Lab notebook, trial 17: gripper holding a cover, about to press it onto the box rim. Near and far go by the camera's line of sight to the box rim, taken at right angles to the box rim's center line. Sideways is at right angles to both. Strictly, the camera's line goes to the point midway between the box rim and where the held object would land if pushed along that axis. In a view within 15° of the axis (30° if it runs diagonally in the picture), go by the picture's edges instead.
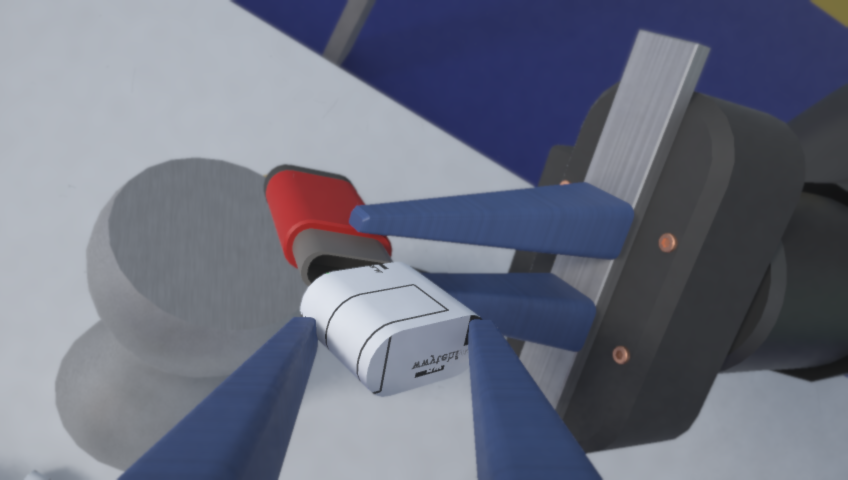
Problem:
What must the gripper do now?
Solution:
Swing the cover's back end 17 deg left and 13 deg closer to the camera, pivoting on its leading end. Turn it 7 deg clockwise, as seen from its back end. Move the cover 3.5 mm farther from the camera. Then push it straight on.

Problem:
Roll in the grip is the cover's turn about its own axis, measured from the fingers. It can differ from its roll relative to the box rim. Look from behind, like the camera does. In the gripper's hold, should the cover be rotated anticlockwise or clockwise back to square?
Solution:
It should be rotated anticlockwise by 12 degrees.

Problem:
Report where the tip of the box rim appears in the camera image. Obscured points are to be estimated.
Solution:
[351, 274]

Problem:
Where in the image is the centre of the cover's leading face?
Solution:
[359, 295]

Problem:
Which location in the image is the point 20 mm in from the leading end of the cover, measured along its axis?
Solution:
[423, 349]

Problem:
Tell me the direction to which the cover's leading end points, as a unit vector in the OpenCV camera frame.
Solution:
[-0.61, -0.40, 0.69]

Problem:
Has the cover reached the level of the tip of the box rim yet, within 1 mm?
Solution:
no

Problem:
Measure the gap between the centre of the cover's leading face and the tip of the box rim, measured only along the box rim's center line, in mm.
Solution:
15.6 mm

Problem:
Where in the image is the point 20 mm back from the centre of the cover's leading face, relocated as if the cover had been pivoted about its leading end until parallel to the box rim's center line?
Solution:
[385, 349]

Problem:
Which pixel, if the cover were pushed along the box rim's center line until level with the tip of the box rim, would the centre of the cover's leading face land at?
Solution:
[343, 262]
